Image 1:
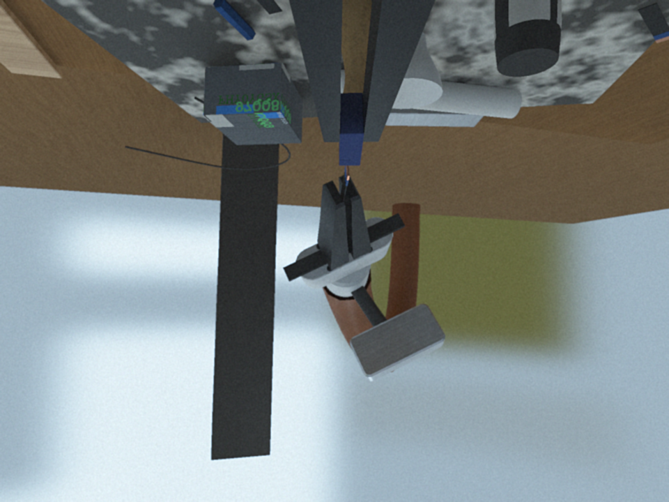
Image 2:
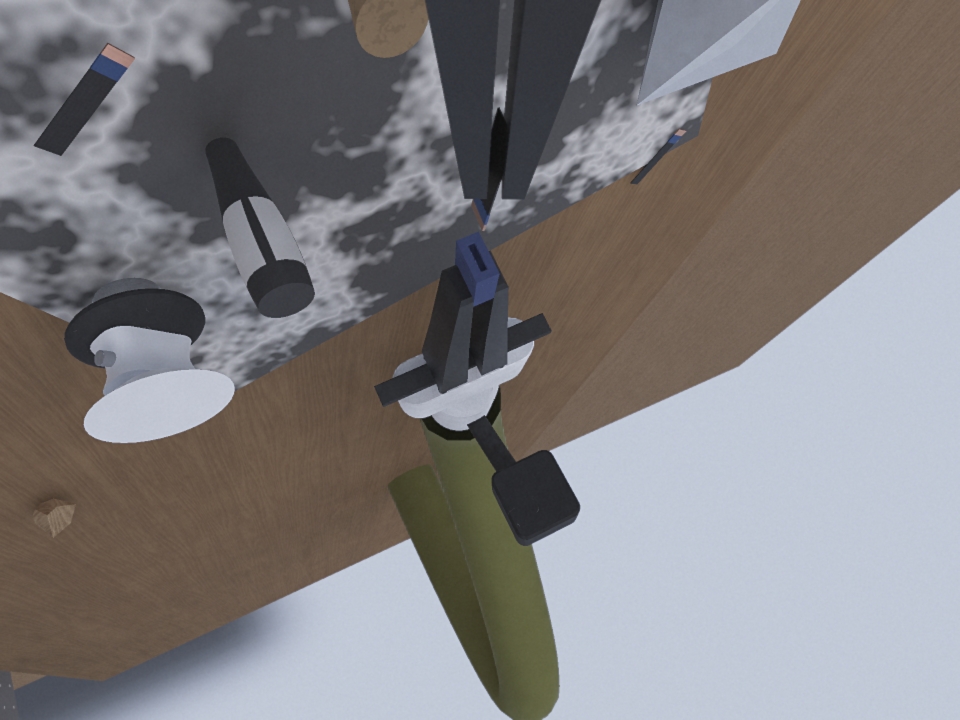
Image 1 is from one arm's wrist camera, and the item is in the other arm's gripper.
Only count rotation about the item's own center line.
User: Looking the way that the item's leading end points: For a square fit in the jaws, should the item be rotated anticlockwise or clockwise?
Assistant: clockwise
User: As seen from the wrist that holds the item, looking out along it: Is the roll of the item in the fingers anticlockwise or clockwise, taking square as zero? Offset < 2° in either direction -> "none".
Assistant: anticlockwise
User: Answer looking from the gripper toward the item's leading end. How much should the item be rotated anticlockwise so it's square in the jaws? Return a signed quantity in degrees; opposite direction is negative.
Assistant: -22
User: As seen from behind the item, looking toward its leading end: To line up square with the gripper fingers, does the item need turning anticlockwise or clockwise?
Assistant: clockwise
